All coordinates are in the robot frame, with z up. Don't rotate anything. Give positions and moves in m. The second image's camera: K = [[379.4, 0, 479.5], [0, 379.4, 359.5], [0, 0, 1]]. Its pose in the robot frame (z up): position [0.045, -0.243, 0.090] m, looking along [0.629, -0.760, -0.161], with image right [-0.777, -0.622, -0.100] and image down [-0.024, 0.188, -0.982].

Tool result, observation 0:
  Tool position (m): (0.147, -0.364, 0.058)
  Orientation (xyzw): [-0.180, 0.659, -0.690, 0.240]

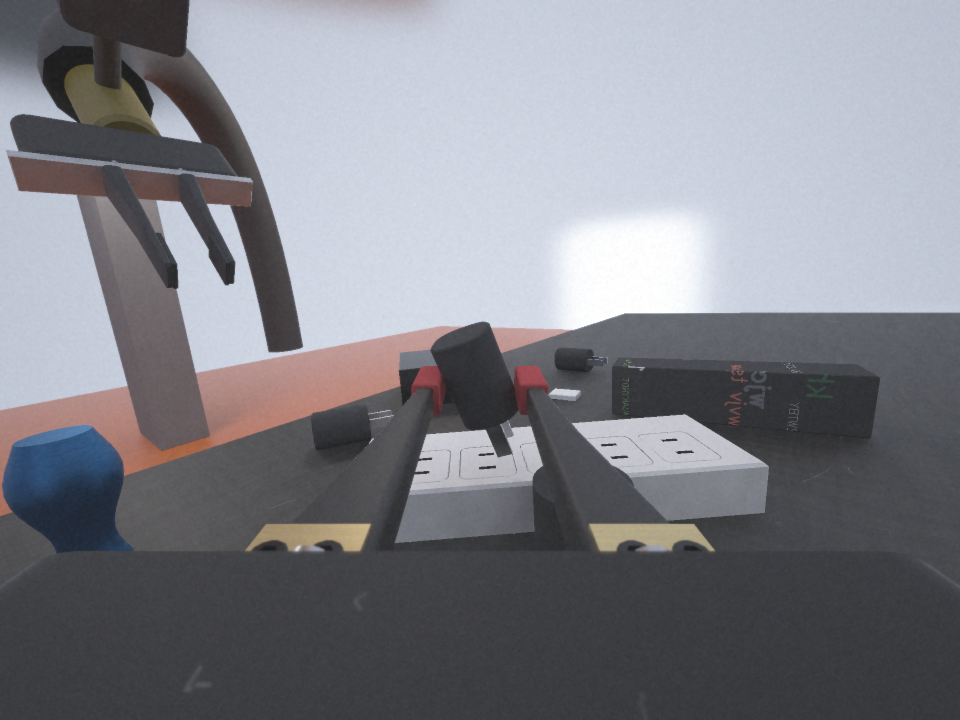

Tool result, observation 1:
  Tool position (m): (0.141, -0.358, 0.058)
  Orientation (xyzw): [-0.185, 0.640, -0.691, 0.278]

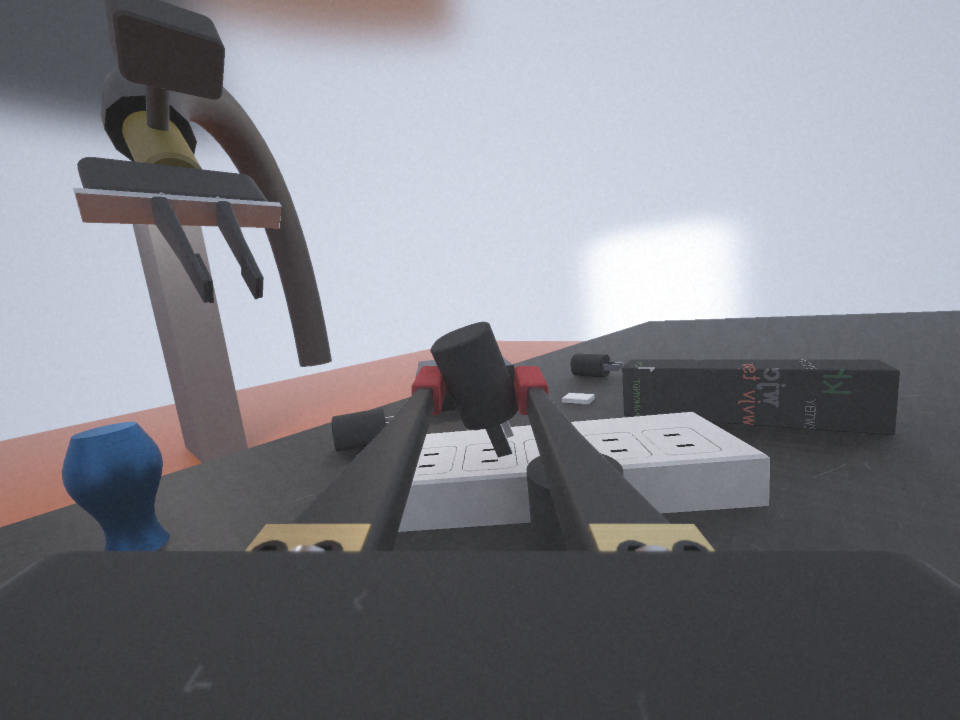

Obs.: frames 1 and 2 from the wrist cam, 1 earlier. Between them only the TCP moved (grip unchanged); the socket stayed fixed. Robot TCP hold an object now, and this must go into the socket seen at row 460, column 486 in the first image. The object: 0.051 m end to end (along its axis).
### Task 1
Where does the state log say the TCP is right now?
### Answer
(0.141, -0.358, 0.058)

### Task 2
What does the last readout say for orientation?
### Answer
[-0.185, 0.640, -0.691, 0.278]

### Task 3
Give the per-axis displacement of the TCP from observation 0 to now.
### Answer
(-0.006, 0.006, 0.000)
